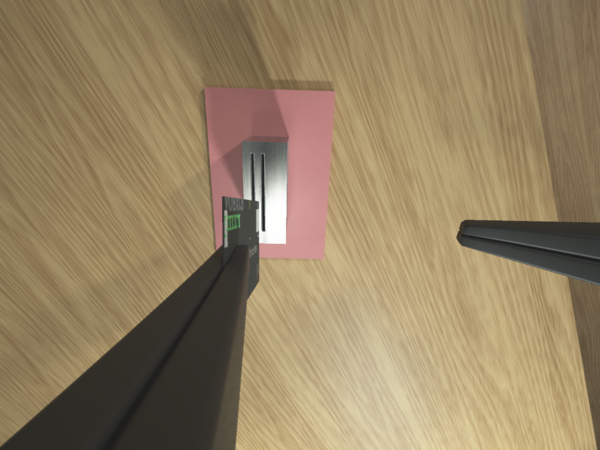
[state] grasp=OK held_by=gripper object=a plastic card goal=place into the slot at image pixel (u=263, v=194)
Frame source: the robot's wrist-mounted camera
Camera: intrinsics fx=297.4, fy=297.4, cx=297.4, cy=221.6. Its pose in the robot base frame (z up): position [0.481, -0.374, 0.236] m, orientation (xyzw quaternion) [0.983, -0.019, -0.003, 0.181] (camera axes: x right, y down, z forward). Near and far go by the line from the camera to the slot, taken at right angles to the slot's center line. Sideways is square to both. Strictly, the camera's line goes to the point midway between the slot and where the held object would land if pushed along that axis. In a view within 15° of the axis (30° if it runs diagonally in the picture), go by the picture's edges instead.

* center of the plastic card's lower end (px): x=258, y=241
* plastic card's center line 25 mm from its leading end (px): x=251, y=246
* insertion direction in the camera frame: [0.00, -0.36, 0.93]
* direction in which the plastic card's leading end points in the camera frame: [0.02, -0.05, 1.00]
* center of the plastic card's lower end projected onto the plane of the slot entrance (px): x=261, y=232
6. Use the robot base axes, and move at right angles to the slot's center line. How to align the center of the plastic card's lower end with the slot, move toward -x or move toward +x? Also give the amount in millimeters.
+x, 3.6 mm
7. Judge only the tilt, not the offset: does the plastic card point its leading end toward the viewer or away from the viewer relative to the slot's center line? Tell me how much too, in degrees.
away, 17°
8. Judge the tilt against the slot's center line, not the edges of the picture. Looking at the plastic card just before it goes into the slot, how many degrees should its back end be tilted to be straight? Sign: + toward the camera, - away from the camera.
-17°
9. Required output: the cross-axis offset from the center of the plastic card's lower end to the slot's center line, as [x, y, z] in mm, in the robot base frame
[3.6, 28.1, 0.0]
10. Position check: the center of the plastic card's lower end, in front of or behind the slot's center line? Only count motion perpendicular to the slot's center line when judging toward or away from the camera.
behind
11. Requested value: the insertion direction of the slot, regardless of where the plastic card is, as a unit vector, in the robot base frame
[0.00, 0.00, -1.00]
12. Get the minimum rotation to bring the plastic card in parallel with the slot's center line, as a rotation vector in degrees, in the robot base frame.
[18, 1, 0]
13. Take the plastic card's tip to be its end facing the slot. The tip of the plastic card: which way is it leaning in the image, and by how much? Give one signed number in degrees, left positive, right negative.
-7°
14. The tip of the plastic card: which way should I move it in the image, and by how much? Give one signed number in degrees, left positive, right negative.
7°
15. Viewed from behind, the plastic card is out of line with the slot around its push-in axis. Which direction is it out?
Counterclockwise
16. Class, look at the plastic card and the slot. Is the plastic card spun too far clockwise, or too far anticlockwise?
anticlockwise
